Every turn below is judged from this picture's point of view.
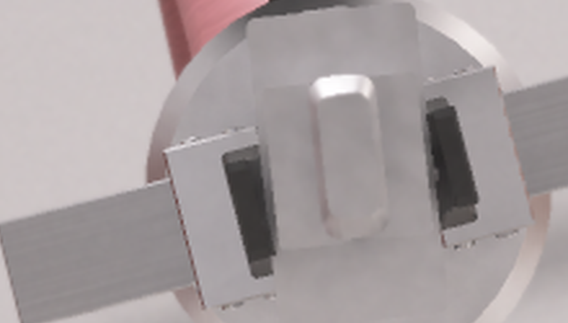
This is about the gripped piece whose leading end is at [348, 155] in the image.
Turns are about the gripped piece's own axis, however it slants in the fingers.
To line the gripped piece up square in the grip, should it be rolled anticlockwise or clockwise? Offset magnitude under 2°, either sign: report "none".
anticlockwise
